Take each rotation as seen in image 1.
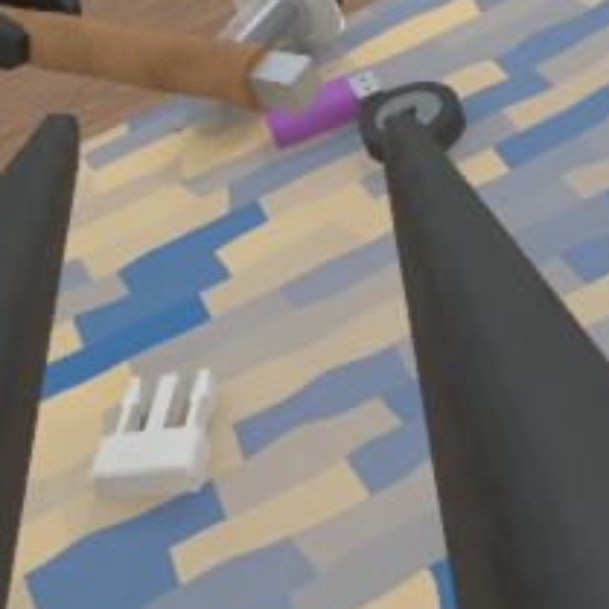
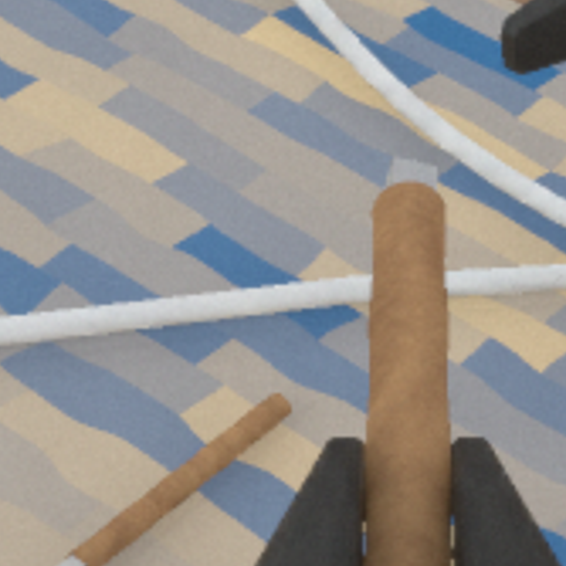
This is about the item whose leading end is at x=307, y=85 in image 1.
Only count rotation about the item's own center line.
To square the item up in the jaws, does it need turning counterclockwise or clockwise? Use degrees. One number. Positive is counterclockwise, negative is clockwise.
-15
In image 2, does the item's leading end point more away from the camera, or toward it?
Away
